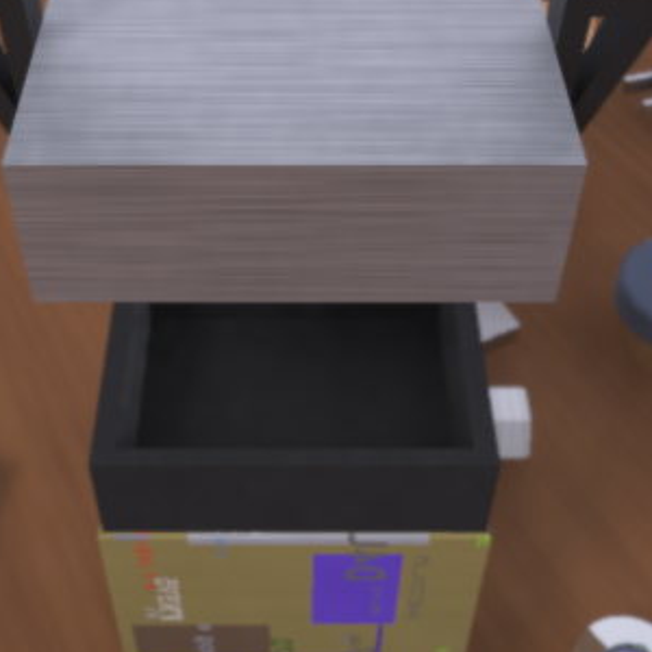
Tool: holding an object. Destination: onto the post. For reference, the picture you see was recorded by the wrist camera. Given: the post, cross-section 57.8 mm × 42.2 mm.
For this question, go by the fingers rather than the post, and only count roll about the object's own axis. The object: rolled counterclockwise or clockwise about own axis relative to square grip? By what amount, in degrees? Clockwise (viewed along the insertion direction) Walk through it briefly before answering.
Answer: Across its leading end, its midline runs from [64, 168] to [524, 168]
Square in the fingers, that would run from [64, 168] to [524, 168]
So it's rolled about 0°
=> 0°
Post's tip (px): [294, 342]
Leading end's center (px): [294, 168]
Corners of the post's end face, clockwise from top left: [122, 240], [466, 240], [501, 465], [87, 465]
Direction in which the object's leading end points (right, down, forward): [0.00, 0.75, 0.66]
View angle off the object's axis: 46°
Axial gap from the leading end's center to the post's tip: 37.1 mm
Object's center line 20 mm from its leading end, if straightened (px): [294, 49]
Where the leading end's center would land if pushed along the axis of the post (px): [294, 342]
